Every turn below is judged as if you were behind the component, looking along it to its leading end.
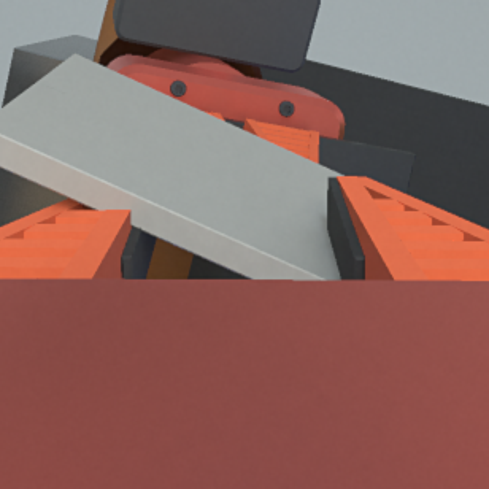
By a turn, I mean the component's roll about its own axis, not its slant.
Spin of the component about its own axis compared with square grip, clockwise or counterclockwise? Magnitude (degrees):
clockwise, 24.7°
